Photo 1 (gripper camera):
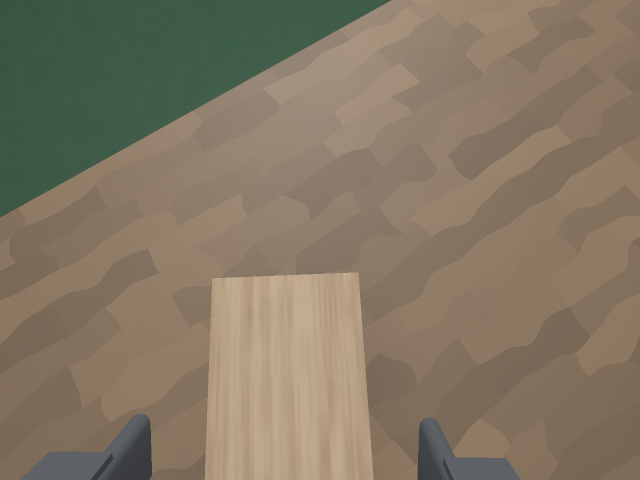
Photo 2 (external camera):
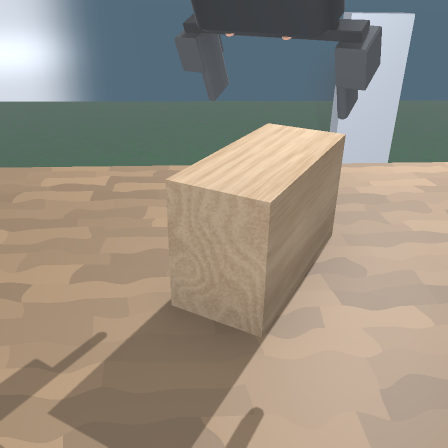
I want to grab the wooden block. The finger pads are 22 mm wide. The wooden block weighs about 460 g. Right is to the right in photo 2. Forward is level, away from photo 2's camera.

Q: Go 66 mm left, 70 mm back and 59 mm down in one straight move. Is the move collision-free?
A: No
